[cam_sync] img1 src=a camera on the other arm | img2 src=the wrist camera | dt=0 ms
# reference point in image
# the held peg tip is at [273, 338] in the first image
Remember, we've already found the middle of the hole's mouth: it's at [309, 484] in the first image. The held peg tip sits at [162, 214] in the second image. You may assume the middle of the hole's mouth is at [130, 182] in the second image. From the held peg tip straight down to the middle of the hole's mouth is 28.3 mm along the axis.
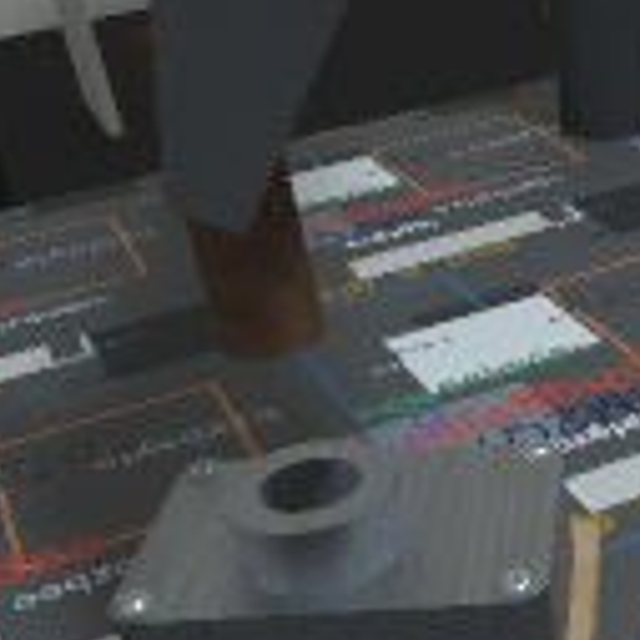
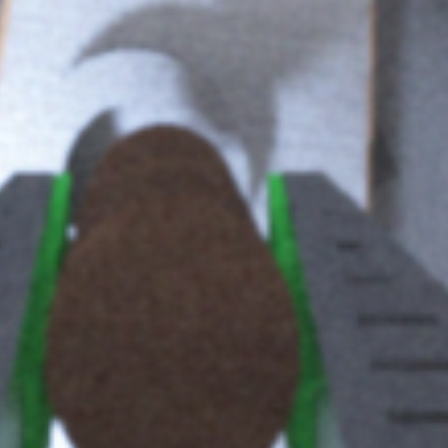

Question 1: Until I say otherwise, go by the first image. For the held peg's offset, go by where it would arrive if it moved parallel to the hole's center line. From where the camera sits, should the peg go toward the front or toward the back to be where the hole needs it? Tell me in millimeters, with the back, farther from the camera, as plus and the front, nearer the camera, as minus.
-4.7 mm
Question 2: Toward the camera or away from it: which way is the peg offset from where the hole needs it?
Away
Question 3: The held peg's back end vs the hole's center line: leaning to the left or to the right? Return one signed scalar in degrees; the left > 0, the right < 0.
0
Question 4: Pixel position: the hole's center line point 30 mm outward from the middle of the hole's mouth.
[271, 340]
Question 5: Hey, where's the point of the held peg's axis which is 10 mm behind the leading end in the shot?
[260, 286]
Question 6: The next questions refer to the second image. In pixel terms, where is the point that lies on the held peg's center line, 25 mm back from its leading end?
[166, 260]
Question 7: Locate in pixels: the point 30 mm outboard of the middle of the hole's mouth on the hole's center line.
[122, 223]
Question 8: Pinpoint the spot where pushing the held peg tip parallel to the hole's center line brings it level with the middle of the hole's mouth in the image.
[163, 176]
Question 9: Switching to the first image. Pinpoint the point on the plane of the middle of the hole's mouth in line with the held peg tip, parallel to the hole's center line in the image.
[308, 472]
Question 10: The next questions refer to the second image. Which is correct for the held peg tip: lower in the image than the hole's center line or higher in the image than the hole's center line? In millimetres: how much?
0.7 mm higher
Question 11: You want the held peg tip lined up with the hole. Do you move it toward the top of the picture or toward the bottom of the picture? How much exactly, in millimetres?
0.7 mm down
